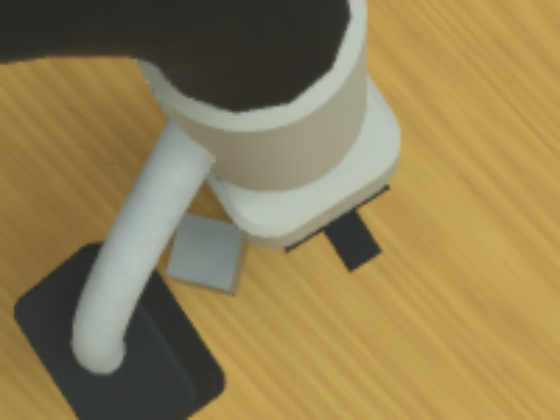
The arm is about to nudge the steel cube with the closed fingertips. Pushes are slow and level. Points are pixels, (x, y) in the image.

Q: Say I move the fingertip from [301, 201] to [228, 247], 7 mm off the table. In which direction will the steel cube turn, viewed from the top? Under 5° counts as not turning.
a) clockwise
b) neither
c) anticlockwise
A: b
